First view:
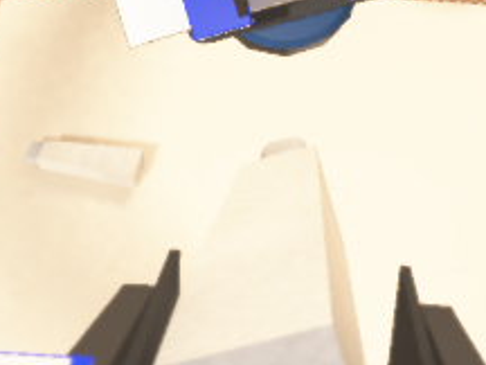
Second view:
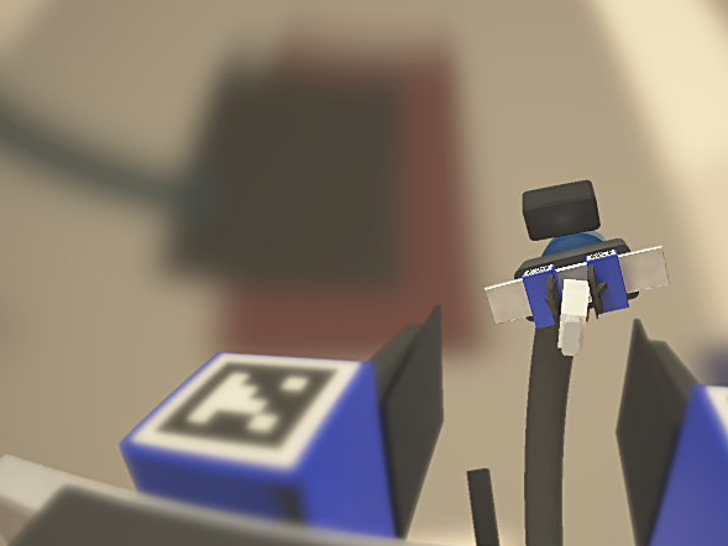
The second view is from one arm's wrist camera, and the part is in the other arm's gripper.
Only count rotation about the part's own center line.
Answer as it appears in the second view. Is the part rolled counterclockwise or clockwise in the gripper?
clockwise

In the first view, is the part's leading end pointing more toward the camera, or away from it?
away
